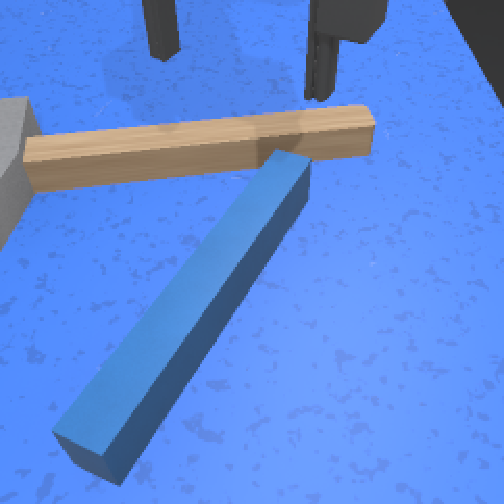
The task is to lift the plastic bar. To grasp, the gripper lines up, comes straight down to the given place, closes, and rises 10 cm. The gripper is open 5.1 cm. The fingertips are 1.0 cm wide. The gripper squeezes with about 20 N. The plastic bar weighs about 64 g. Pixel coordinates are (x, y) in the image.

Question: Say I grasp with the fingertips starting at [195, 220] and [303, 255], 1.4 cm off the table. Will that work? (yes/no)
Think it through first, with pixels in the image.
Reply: Way in: clear.
The fingers overlap it by 1.0 cm from their tips.
Width at the pads: 1.7 cm
Once gripped, the pads press on it head-on.
Weight: about 64 g
Center of mass: [212, 286], 2.9 cm horizontally from the middle of where it's gripped
The pads can hold that.
Answer: yes
